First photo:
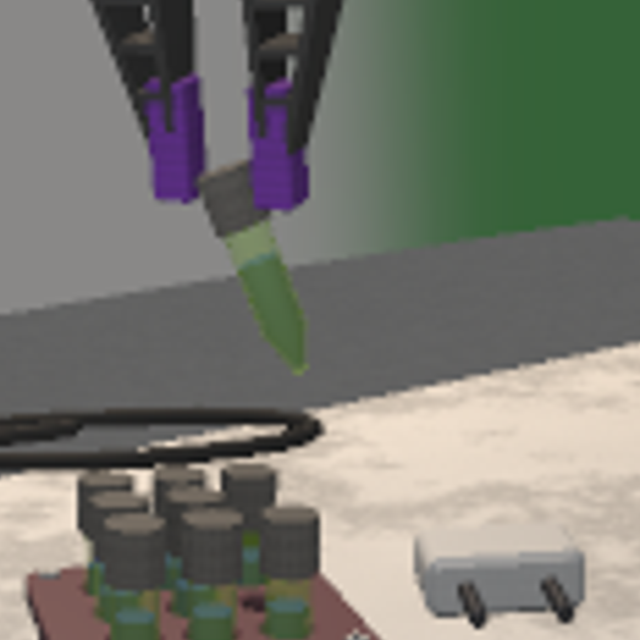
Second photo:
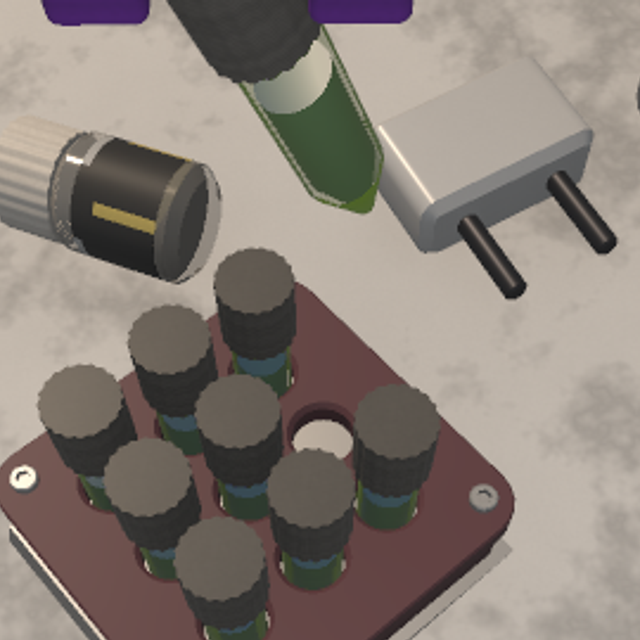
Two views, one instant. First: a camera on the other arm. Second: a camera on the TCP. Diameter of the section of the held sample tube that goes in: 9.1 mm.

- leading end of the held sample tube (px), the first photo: (300, 370)
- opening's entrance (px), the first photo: (266, 602)
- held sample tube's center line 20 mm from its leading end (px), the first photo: (263, 274)
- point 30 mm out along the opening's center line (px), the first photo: (270, 458)
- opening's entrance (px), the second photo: (323, 433)
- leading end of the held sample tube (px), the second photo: (364, 205)
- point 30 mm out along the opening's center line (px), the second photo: (323, 318)
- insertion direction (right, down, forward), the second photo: [0.01, 0.38, 0.93]
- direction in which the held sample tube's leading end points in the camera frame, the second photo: [0.34, 0.18, 0.92]
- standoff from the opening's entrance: 48 mm
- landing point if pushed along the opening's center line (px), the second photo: (352, 418)
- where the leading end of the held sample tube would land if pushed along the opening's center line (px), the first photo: (293, 602)
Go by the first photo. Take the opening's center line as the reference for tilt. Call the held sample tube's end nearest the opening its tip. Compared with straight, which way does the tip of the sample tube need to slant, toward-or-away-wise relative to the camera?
Toward the camera
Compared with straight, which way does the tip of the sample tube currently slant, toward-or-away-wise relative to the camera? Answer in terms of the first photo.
Away from the camera
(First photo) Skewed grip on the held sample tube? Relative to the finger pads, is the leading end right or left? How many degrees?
19.6° right
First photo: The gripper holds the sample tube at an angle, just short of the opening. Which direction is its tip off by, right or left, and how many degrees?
Right, 21.9 degrees
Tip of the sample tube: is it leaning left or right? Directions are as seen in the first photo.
Right.
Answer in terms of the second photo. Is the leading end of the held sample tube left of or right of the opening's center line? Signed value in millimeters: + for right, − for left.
5
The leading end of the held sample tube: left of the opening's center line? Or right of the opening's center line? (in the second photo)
right
